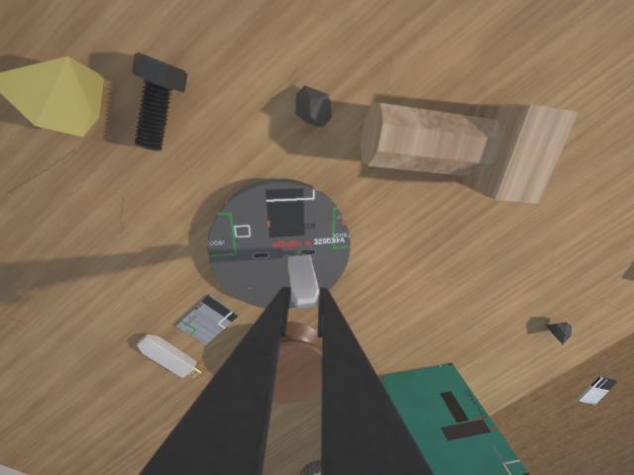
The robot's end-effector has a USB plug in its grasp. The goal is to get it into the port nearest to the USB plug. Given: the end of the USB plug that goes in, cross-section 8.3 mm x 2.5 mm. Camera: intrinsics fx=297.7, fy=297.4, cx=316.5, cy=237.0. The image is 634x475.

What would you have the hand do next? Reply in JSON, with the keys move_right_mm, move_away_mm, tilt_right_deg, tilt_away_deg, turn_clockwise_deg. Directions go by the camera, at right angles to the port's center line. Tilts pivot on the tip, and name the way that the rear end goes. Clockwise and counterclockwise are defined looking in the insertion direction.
{"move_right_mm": 5.8, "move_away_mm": 1.2, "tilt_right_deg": 0, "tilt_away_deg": 0, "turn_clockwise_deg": 0}
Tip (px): (298,255)
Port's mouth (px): (307,252)
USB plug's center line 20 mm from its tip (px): (301,273)
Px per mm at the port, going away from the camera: 1.5
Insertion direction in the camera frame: [-0.14, -0.41, 0.90]
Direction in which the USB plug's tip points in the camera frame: [-0.14, -0.41, 0.90]
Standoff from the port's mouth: 3.5 mm
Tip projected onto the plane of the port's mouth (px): (297,252)
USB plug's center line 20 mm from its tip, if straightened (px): (301,273)
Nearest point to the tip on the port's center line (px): (308,255)
